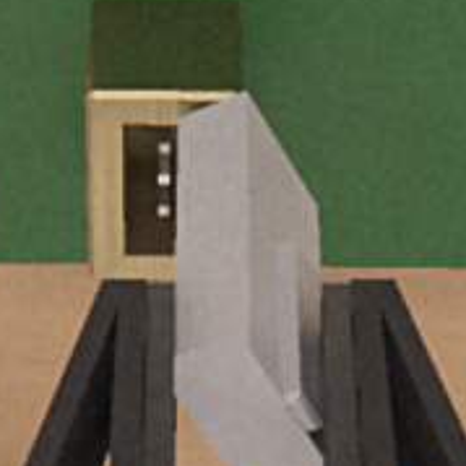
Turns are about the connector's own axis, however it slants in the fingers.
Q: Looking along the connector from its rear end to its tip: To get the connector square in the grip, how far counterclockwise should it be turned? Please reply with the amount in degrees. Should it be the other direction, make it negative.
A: -27
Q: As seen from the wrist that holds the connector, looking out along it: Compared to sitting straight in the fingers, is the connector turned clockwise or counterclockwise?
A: counterclockwise
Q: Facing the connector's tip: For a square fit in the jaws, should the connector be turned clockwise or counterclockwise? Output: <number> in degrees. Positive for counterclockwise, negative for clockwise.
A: 27
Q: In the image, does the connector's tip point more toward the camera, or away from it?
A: away
